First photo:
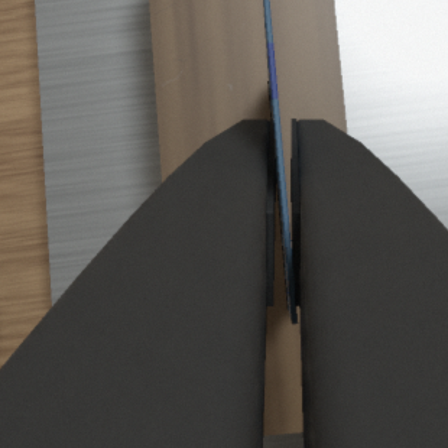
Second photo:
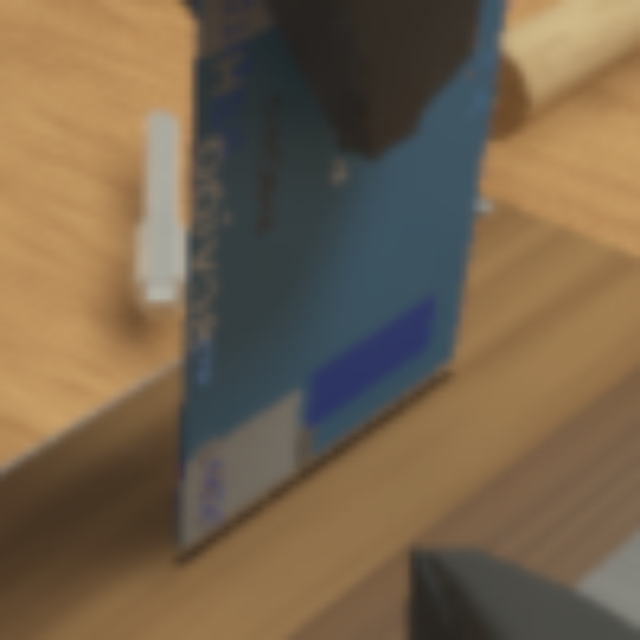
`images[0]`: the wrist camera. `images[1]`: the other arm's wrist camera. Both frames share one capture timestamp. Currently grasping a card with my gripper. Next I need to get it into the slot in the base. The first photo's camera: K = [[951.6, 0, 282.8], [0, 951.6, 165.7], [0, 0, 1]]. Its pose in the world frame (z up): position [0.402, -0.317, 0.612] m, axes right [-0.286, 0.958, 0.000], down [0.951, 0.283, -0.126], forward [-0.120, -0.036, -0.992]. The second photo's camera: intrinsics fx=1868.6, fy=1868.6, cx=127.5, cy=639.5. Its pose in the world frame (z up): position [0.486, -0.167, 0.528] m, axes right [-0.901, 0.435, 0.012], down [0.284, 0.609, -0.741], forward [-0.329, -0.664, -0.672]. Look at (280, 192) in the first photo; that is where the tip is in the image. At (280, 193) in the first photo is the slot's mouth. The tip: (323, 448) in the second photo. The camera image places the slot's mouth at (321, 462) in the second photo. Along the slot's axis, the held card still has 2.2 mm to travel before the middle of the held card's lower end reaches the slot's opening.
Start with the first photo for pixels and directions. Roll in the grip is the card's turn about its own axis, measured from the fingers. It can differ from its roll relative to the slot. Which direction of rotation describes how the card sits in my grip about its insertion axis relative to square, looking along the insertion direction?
Counterclockwise

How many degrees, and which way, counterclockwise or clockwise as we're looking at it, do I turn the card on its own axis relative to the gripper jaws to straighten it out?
5 degrees clockwise

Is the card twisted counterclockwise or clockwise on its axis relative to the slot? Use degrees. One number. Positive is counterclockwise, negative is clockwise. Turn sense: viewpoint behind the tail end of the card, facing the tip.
0

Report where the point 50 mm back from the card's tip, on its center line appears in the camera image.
(279, 165)

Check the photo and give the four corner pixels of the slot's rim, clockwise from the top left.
(267, 84), (273, 83), (293, 306), (287, 306)

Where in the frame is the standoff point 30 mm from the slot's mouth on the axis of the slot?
(279, 179)

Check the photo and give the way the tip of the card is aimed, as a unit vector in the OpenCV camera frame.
[0.00, 0.13, 0.99]

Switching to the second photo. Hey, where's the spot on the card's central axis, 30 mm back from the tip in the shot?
(345, 232)

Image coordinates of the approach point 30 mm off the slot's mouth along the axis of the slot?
(343, 249)

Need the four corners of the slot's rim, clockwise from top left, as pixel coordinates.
(176, 558), (441, 373), (450, 377), (186, 564)

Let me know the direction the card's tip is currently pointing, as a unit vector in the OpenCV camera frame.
[-0.01, 0.74, 0.67]

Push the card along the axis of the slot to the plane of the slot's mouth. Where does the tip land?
(321, 462)

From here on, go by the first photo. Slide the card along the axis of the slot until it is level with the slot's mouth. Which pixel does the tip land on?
(280, 193)
